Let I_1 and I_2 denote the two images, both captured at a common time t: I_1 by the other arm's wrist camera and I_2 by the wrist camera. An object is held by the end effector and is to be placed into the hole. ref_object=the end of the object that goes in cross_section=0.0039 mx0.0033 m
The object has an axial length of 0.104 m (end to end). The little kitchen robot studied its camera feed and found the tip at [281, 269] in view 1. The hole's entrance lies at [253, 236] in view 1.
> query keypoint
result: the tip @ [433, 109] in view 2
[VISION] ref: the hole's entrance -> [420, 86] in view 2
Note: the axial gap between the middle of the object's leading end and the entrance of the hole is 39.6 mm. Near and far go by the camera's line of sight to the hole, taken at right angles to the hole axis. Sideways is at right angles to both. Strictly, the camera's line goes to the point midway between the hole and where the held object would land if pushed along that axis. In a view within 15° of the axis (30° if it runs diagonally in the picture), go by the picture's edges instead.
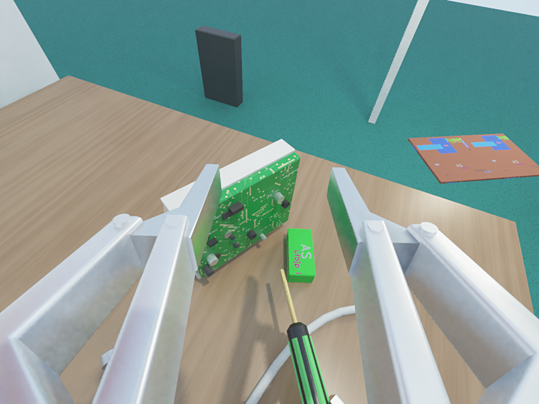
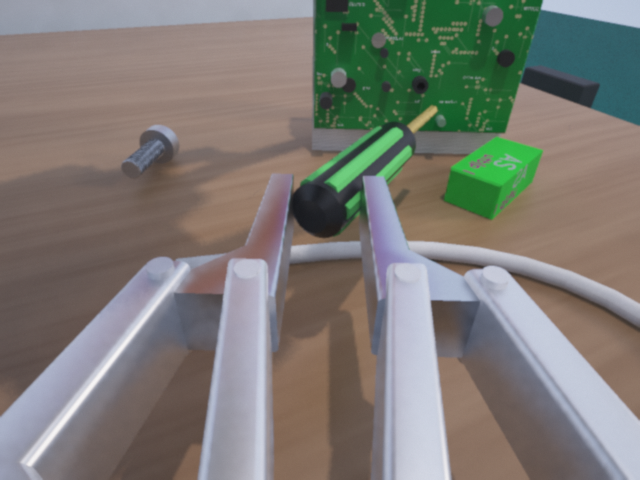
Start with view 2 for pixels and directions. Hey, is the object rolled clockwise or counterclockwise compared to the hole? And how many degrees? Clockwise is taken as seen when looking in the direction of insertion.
Can't tell exactly from this view: somewhere between 16° clockwise and 16° counterclockwise. I'd look again from closer, or from another side.
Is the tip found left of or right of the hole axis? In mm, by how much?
0.3 mm left
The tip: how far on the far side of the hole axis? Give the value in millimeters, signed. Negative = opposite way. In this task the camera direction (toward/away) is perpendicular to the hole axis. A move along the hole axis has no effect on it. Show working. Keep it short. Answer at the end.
View 2: tip at [433, 109], hole at [420, 86]
View 1: tip at [281, 269], hole at [253, 236]
Let g be the gap along the axis, d the offset away from view 2's camera, and s the offset to the right in view 2
s ≈ -0.3 mm
In view 2 it looks 10.9 mm out along the axis: 0.34 g + 0.94 d = 10.9
In view 1 it looks 35.3 mm out along the axis: 0.92 g + 0.39 d - 0.11 s = 35.3
Solving: g = 39.5 mm, d = -2.7 mm
So: -2.7
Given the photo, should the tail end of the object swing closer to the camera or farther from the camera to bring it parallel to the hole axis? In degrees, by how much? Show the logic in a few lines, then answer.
Tip at [433, 109]
50 mm back along its center line: [390, 147]
If it were straight, that would be at [462, 162]
The difference has a component of 41.2 px closer to the camera
At about 2.67 px/mm, that's 41.2 / 2.67 = 15.4 mm
Its tail end leans asin(15.4 / 50) = 18° that way, so its tip points farther from the camera
So: 18° farther
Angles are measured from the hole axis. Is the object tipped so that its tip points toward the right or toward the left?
Its tip points toward the right.
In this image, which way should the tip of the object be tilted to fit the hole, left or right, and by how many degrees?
Left, 20 degrees
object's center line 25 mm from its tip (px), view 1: [289, 299]
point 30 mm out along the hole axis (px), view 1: [275, 261]
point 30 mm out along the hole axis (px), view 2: [432, 106]
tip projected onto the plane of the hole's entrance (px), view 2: [417, 82]
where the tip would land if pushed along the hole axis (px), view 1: [252, 236]
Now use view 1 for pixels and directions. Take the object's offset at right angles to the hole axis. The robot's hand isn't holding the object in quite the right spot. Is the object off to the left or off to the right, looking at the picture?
It's off to the left.
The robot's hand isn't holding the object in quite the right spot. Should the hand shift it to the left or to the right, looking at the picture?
It should shift it to the right.
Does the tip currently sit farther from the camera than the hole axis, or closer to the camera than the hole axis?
closer
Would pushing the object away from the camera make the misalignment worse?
No
